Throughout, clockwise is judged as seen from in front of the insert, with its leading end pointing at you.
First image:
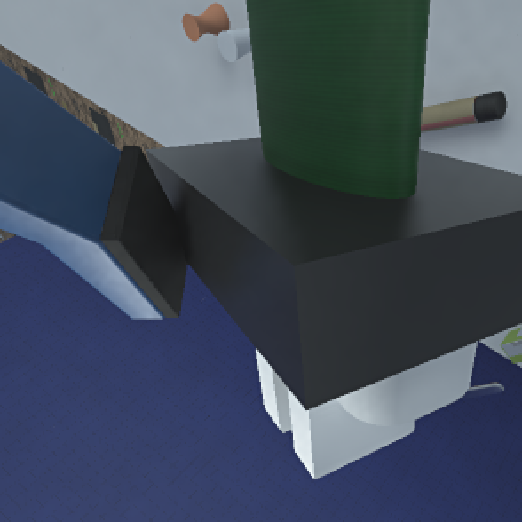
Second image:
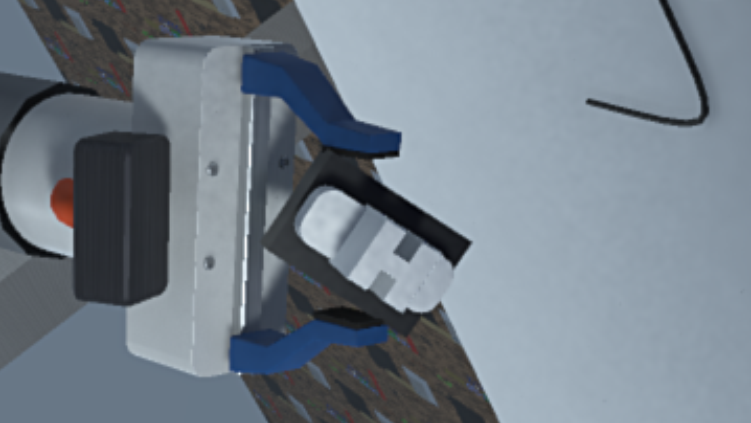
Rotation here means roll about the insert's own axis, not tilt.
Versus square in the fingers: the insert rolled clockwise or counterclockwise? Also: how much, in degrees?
31 degrees clockwise
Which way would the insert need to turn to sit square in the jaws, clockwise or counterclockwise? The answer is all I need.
Counterclockwise
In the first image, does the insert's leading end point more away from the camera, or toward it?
Away
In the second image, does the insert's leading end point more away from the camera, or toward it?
Toward
